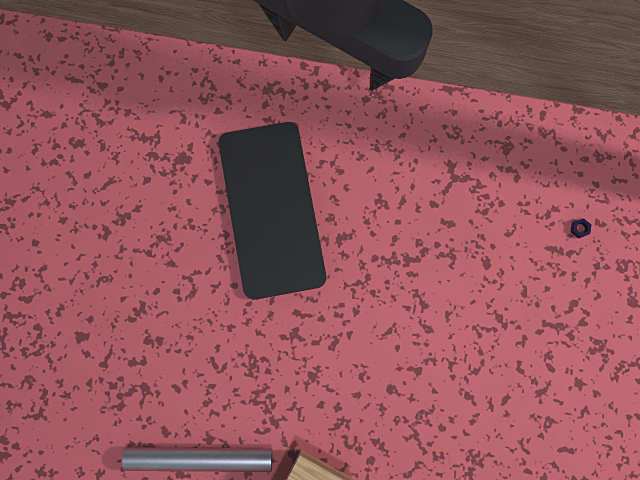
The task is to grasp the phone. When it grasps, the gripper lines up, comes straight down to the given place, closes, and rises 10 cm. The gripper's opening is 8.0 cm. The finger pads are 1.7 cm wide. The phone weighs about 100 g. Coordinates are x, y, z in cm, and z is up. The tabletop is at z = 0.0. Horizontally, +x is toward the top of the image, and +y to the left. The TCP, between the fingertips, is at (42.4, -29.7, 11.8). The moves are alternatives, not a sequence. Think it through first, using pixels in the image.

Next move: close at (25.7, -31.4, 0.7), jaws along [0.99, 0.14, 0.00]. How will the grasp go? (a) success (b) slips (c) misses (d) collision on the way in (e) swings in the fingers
Open fingertips: (342, 234) and (355, 318)
Their height above the table: 0.7 cm
Way in: clear.
Between the pads: nothing. They close 1.2 cm to the side of it.
Answer: c

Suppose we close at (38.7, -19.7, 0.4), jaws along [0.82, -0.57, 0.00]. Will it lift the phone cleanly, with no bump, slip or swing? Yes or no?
Open fingertips: (202, 175) and (250, 110)
Their height above the table: 0.4 cm
Way in: clear.
The fingers overlap it by 0.5 cm from their tips.
They meet a corner or a slope.
That's too steep for friction to hold.
Answer: No

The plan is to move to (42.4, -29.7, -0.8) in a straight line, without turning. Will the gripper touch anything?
Path of the gripper's tip: (332, 57) to (330, 112)
Height above the table: 11.8 cm to -0.8 cm
After 11.9 cm, a finger hits the table at (371, 123).
Answer: Yes
